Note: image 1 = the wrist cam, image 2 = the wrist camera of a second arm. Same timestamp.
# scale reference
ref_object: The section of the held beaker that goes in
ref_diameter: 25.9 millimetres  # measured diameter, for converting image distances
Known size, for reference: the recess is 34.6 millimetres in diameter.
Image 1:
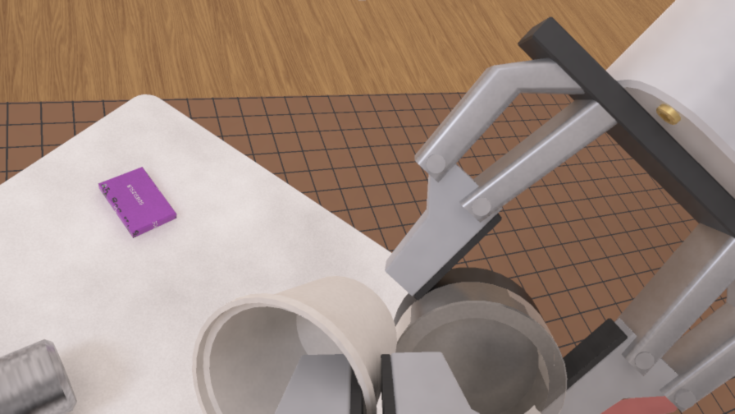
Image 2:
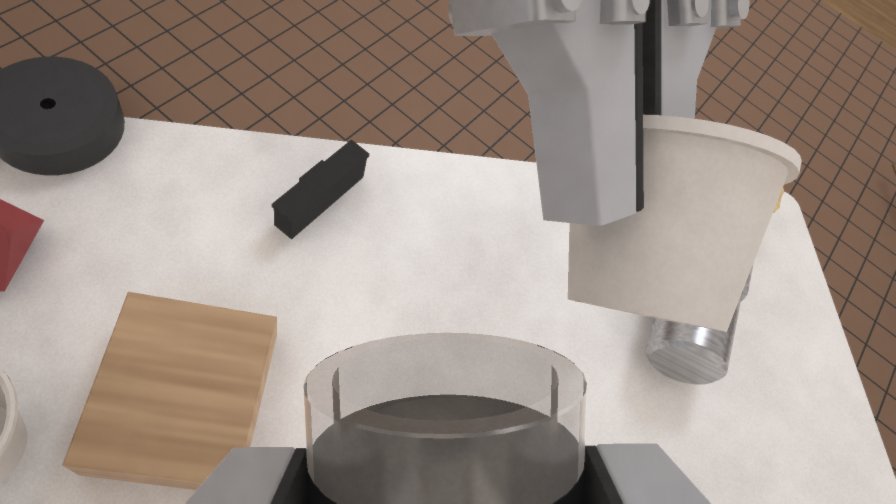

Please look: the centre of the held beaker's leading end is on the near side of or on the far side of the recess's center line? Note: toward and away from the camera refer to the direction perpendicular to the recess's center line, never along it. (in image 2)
far side
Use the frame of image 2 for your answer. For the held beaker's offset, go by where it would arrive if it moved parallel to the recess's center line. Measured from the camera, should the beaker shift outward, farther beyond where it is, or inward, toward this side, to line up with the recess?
Inward
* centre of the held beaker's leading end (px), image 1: (343, 329)
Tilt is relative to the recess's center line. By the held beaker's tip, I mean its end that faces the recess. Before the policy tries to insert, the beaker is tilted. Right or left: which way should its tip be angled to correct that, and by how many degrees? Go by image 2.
Right, 10 degrees
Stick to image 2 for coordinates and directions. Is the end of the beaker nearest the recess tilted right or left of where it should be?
left
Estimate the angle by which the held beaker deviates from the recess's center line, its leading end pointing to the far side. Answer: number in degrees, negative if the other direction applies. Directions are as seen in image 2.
-14
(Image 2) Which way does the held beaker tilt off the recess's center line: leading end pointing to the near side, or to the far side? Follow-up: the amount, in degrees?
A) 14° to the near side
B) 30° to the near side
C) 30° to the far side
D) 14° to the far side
A
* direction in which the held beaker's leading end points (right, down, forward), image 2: [-0.20, 0.98, -0.04]
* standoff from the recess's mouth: 6.4 mm
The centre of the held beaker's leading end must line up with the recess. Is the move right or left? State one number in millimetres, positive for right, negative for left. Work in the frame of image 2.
-31.5
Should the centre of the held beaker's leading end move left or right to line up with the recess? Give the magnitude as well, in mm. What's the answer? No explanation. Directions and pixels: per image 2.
left, 31.5 mm
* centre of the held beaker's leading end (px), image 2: (644, 315)
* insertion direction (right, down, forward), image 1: [0.10, -0.22, 0.97]
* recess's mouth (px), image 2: (445, 372)
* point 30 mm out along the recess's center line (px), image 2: (443, 178)
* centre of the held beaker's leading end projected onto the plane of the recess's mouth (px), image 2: (642, 351)
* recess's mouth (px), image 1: (475, 384)
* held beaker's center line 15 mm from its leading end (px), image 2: (661, 228)
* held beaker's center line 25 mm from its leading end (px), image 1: (285, 387)
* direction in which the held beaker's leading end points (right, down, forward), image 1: [0.39, -0.21, 0.90]
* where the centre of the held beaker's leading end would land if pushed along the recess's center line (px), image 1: (347, 317)
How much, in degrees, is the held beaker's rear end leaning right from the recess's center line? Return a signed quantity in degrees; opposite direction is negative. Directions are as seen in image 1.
-17
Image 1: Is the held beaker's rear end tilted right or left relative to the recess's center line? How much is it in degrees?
left, 17°
